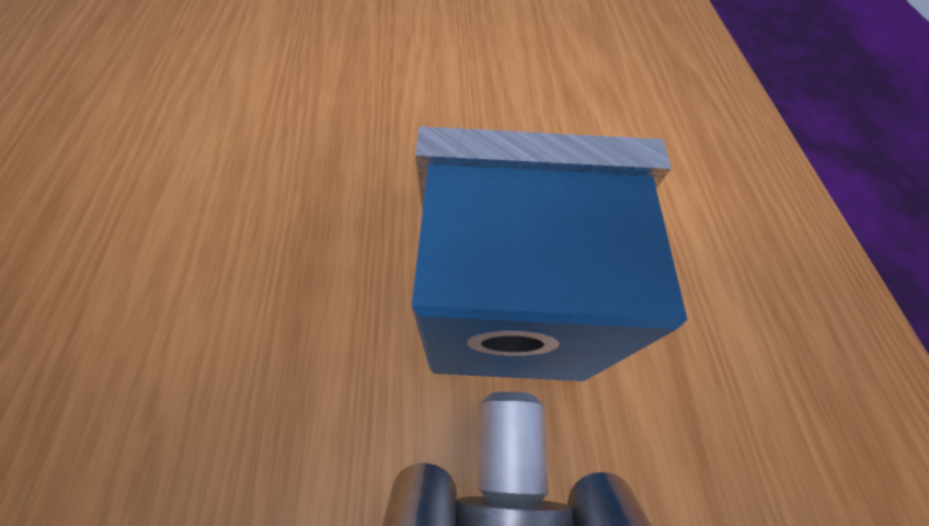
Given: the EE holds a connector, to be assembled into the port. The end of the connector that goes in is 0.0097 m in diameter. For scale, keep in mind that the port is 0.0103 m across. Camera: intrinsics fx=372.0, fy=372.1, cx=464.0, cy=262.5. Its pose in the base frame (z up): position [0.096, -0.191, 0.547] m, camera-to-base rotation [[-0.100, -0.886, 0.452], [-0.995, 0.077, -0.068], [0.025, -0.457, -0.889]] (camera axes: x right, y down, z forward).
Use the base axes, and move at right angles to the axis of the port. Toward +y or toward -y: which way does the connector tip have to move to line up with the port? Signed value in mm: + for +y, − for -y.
-0.2
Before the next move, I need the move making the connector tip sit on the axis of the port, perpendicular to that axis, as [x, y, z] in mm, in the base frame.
[0.0, -0.2, 0.1]
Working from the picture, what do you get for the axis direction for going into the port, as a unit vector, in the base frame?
[0.99, -0.15, 0.00]
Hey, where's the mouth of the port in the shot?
[512, 344]
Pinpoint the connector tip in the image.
[511, 395]
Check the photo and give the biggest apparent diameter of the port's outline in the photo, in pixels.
63
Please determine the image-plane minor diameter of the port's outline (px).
17
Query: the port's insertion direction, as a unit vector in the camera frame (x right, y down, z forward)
[0.05, -0.89, 0.46]
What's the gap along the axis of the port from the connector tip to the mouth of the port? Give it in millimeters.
7.9 mm
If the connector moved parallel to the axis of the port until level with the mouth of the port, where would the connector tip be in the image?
[511, 344]
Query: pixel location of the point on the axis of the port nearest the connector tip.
[513, 395]
